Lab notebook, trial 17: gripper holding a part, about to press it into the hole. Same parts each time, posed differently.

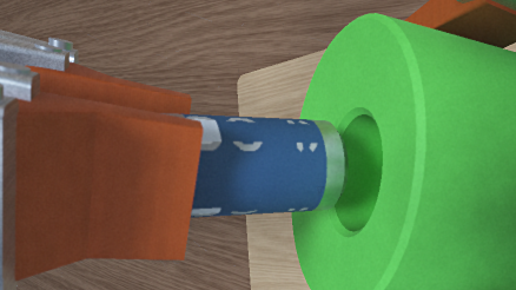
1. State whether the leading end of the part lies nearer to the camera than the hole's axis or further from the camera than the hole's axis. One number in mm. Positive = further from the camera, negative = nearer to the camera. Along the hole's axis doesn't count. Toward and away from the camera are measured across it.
2.1
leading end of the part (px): (331, 165)
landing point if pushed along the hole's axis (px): (347, 167)

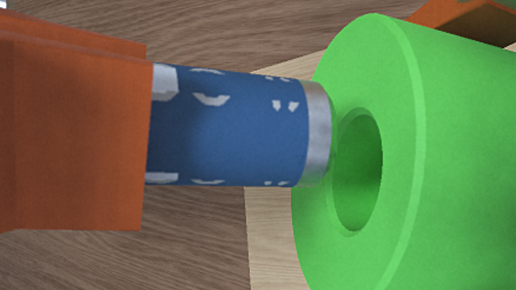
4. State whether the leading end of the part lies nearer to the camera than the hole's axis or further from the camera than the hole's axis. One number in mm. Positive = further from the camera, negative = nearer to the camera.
-10.8
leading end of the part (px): (320, 136)
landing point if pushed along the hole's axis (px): (376, 144)

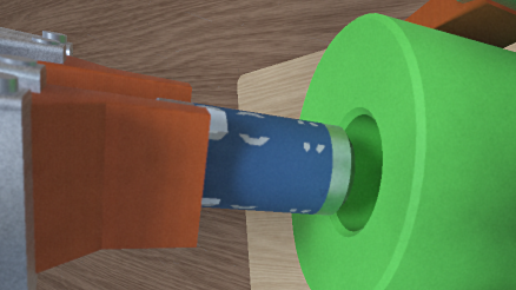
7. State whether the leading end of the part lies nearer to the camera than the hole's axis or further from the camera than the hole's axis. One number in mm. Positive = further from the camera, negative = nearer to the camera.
0.0
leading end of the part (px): (339, 171)
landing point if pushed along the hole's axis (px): (350, 173)

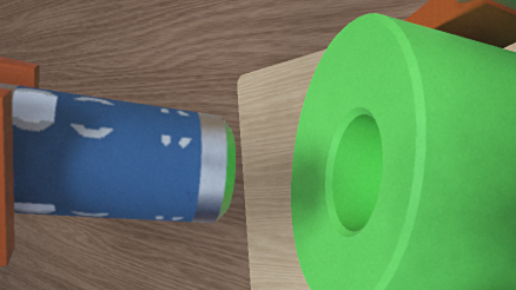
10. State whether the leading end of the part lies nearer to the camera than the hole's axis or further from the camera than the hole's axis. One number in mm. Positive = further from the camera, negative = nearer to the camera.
-7.1
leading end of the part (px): (225, 170)
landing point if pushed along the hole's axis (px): (363, 184)

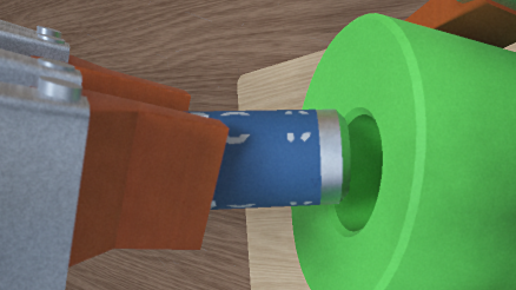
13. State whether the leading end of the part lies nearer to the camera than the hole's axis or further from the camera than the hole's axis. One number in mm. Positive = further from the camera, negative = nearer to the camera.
-4.9
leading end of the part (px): (345, 157)
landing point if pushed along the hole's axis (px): (361, 159)

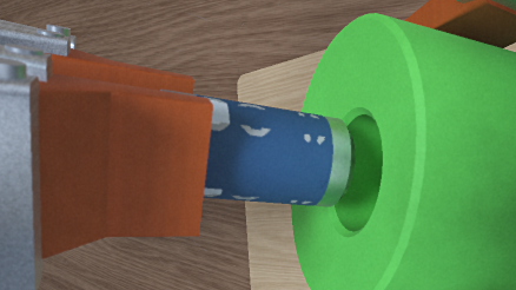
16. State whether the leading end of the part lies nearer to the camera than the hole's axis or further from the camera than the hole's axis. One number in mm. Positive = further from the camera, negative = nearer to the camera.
1.6
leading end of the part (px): (339, 164)
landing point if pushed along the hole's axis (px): (348, 165)

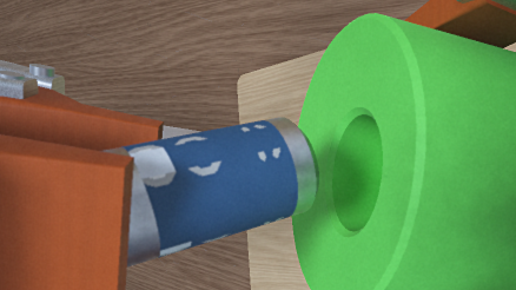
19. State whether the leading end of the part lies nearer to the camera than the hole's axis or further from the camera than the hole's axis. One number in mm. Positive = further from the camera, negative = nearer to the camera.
-3.2
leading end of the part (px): (298, 163)
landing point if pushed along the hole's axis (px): (356, 170)

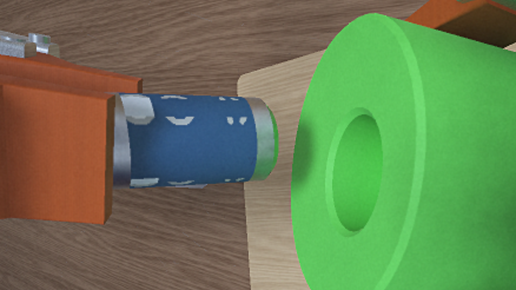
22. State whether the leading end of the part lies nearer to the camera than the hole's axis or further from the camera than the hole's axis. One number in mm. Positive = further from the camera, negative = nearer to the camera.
19.2
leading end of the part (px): (265, 139)
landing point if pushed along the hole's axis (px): (321, 147)
